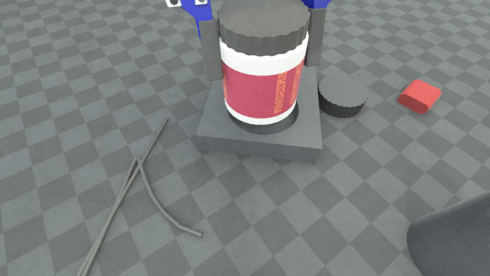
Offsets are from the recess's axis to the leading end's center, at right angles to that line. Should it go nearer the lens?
No
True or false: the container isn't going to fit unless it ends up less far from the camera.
False
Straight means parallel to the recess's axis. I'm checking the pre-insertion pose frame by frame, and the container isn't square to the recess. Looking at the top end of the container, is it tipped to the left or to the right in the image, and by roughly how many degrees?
To the left, about 2.1°
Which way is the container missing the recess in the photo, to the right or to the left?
It's missing it to the left.
